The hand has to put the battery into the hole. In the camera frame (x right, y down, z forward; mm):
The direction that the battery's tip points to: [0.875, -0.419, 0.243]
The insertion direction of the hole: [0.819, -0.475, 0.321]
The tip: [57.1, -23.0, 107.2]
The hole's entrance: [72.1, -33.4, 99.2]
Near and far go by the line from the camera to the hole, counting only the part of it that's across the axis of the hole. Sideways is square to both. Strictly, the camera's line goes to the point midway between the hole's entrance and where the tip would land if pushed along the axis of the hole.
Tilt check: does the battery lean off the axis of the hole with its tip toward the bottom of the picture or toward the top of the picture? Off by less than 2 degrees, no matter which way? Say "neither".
down

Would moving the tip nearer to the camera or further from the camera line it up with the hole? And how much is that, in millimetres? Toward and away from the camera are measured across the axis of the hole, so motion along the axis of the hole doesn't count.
13.5 mm nearer

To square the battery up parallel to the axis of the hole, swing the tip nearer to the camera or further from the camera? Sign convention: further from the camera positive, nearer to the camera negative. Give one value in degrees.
4
